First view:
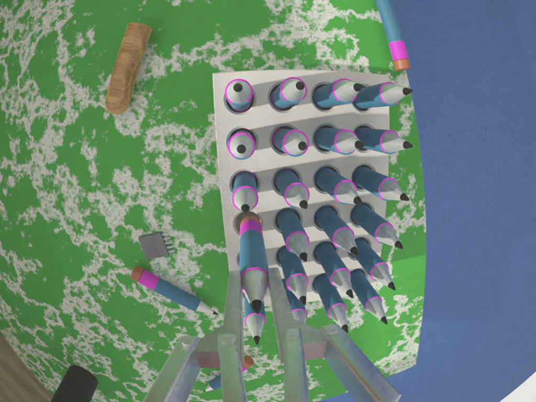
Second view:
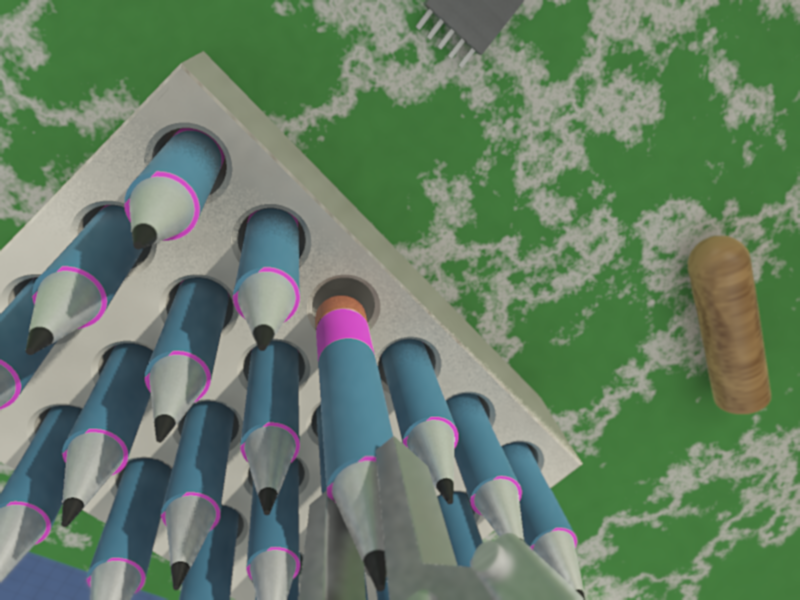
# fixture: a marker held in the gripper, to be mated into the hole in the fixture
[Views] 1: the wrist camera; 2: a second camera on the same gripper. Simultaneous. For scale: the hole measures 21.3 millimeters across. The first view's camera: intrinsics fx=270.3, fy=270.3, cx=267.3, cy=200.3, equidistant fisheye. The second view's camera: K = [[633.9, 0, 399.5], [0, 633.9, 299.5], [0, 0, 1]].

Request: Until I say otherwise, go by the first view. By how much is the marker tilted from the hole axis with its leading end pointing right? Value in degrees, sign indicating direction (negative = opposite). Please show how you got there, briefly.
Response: Leading end at (250, 225)
50 mm back along its center line: (252, 253)
If it were straight, that would be at (252, 253)
The difference has a component of 0.2 px right
At about 1.59 px/mm, that's 0.2 / 1.59 = 0.1 mm
Its back end leans asin(0.1 / 50) = 0° that way
Answer: 0

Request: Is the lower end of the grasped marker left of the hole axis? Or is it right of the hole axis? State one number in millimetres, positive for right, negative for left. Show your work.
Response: Leading end at (250, 225), hole at (247, 224)
Gap along the axis ≈ 3.4 mm
Pushed straight in, it lands at (250, 223)
Its miss has a component of 2.6 px right
Scale that way ≈ 1.23 px/mm
Offset = 2.6 / 1.23 = 2.1 mm
Answer: 2.1

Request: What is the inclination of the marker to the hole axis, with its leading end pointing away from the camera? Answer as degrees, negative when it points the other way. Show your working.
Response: If it were straight, the marker would be seen about 21° from end-on
It's seen about 21° from end-on
Its back end leans 21 - 21 = 0°
Answer: 0

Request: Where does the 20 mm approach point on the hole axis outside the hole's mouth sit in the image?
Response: (248, 233)

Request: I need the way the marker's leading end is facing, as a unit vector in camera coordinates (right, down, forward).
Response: [-0.09, -0.27, 0.96]

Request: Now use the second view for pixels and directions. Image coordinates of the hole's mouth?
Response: (343, 308)

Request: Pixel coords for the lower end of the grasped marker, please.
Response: (340, 317)

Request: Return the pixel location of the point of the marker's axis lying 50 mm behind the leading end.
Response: (353, 403)

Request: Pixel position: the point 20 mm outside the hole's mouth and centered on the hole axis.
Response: (348, 336)

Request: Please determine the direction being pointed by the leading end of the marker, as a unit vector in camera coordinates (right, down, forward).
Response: [-0.15, -0.42, 0.89]

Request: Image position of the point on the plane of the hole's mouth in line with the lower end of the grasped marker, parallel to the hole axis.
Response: (339, 313)
